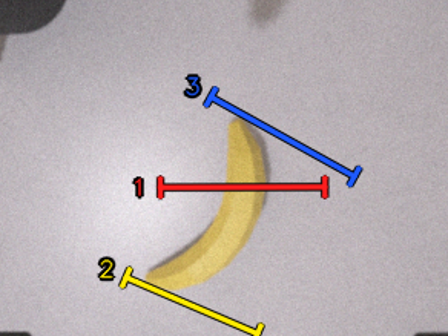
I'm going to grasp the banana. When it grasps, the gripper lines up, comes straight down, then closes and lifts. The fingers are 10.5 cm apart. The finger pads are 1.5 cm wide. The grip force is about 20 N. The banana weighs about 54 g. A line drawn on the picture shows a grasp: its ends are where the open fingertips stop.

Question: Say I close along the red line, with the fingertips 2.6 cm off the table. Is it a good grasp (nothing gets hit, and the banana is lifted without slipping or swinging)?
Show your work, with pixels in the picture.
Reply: Open fingertips: [160, 187] and [324, 186]
Way in: clear.
Between the pads: nothing. They close 0.3 cm short of it.
Answer: No.
